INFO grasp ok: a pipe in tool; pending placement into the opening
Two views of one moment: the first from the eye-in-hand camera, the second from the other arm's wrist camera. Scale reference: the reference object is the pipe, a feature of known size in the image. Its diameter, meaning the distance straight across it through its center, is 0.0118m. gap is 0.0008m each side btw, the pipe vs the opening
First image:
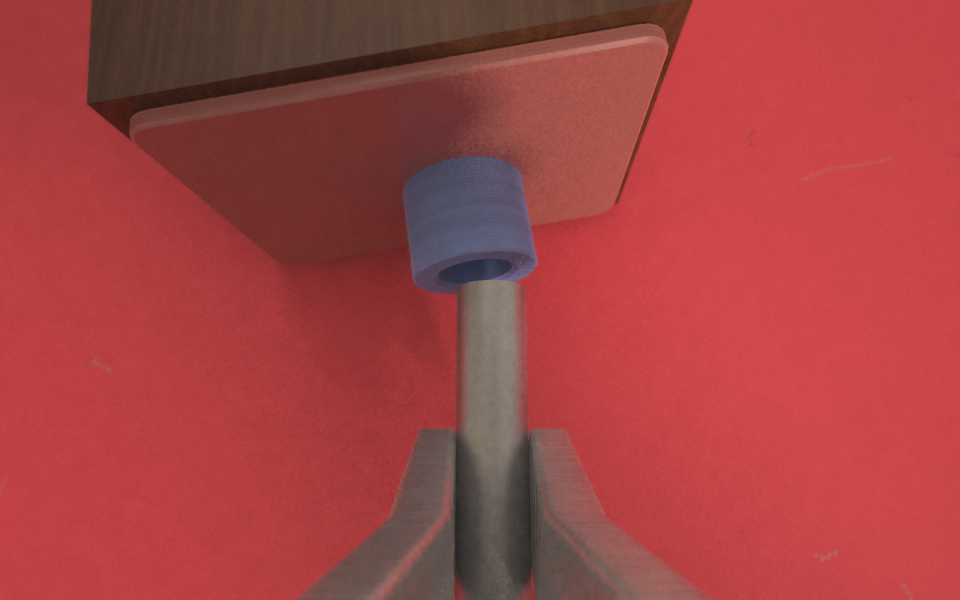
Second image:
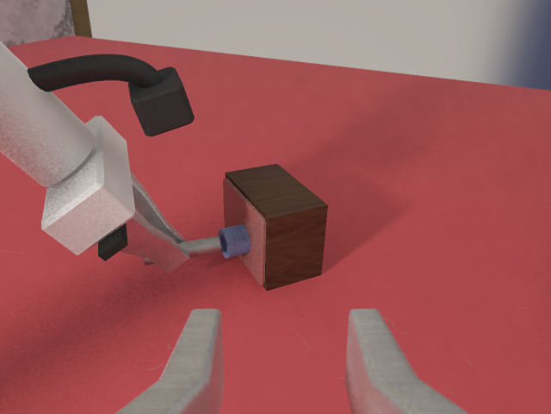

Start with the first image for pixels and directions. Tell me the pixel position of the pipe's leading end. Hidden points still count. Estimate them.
(491, 289)

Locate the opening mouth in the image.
(475, 274)

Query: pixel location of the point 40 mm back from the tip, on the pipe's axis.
(493, 537)

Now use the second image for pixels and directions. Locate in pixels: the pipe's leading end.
(219, 243)

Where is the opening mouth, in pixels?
(223, 243)

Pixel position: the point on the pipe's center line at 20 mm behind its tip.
(192, 248)

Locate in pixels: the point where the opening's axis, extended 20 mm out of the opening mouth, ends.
(197, 250)

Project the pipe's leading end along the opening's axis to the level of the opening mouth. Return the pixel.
(224, 242)

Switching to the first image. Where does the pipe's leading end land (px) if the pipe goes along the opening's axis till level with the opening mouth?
(487, 268)

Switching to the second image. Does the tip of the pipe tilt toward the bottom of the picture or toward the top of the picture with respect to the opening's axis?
down

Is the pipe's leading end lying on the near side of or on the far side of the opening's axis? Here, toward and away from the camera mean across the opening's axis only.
near side

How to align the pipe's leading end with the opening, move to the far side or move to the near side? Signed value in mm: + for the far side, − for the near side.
3.2

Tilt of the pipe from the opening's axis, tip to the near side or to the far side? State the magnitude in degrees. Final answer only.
near side, 8 degrees

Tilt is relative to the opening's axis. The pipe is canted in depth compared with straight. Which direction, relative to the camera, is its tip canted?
Toward the camera
